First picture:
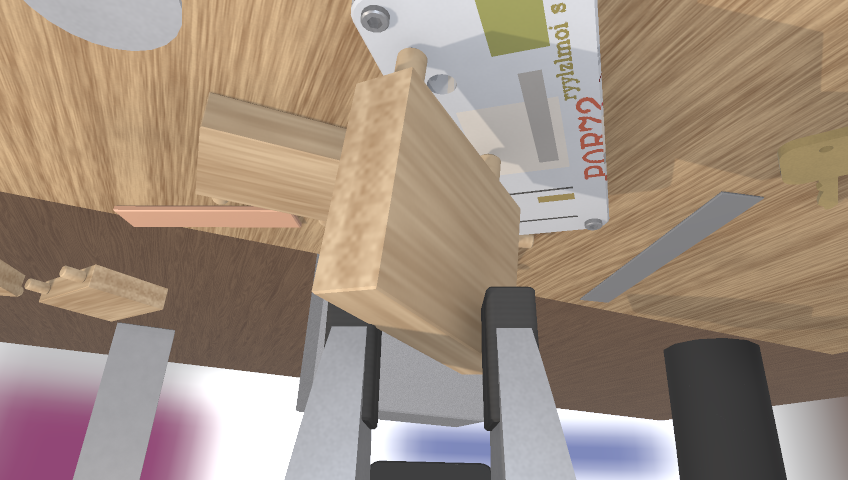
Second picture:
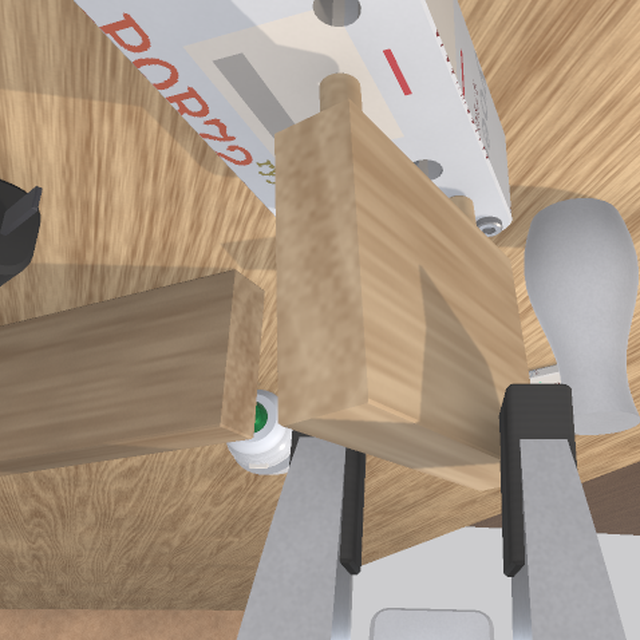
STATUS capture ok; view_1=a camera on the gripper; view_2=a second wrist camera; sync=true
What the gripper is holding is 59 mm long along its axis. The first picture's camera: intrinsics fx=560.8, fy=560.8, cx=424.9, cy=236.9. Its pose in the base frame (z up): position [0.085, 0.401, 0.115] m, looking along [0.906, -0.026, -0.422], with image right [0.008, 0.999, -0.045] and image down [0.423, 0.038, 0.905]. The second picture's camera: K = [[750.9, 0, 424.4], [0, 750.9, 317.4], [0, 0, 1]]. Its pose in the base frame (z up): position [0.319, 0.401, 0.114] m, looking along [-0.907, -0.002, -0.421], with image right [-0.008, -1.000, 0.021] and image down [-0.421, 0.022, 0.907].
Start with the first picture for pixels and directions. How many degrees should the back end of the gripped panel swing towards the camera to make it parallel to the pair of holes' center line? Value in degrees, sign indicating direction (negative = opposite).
-0.3
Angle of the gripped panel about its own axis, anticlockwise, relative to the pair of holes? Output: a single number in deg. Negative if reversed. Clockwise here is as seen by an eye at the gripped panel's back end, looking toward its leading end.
11.2
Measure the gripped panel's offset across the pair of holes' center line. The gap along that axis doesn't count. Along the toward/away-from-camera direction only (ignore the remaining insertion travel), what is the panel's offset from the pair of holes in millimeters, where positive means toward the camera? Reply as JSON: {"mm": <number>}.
{"mm": 12}
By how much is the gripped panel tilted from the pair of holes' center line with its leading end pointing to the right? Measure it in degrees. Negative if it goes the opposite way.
4.1
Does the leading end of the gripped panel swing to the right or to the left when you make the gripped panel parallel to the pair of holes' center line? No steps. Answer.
Left
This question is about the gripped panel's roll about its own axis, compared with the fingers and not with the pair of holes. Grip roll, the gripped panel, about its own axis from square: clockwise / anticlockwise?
Anticlockwise
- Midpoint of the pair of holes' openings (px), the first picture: [464, 135]
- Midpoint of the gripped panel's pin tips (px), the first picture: [455, 114]
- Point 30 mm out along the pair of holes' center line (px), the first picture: [462, 233]
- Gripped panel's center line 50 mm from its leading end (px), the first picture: [433, 298]
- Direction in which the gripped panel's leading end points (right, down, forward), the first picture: [0.12, -0.90, 0.42]
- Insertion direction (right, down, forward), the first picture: [0.05, -0.91, 0.42]
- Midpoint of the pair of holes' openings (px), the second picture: [387, 100]
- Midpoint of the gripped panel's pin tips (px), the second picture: [405, 151]
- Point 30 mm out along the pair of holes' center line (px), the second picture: [387, 247]
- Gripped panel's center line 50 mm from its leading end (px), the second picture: [431, 400]
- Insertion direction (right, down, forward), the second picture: [-0.02, -0.91, 0.42]
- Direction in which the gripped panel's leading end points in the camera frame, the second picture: [-0.09, -0.90, 0.42]
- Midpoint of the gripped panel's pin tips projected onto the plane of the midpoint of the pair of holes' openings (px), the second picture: [405, 143]
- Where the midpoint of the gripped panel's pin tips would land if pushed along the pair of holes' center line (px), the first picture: [455, 108]
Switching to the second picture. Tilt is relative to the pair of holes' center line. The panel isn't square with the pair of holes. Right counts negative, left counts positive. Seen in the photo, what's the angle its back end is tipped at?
-4.2°
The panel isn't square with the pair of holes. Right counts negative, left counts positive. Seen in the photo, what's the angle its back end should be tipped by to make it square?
4.2°
